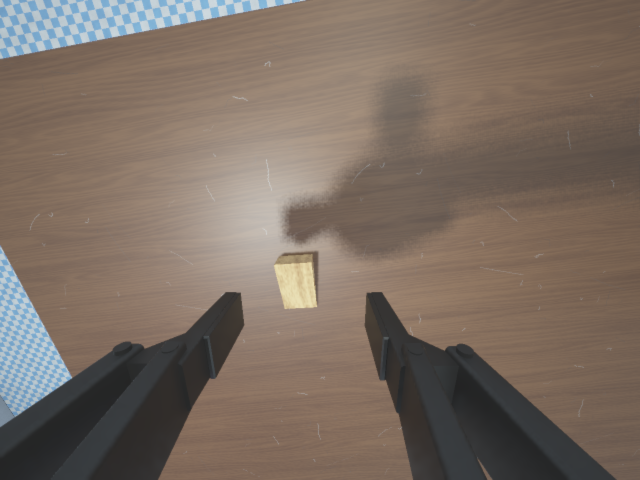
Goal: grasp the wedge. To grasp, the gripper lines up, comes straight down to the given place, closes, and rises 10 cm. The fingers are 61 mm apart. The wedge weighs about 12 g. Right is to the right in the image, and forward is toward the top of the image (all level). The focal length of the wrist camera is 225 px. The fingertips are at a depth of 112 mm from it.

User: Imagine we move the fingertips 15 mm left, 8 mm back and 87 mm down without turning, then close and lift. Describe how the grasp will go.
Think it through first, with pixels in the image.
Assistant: Open fingertips: [261, 261] and [330, 261]
Their height above the table: 7 mm
Way in: clear.
The fingers overlap it by 14 mm from their tips.
Width at the pads: 31 mm
Once gripped, the pads press on it head-on.
Weight: about 12 g
Center of mass: [296, 278], 16 mm horizontally from the middle of where it's gripped
The pads can hold that.
Answer: It's held firmly, and lifts cleanly.

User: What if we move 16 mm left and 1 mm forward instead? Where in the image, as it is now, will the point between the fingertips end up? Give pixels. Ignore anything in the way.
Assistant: [271, 307]

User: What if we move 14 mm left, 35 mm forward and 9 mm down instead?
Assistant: [275, 237]
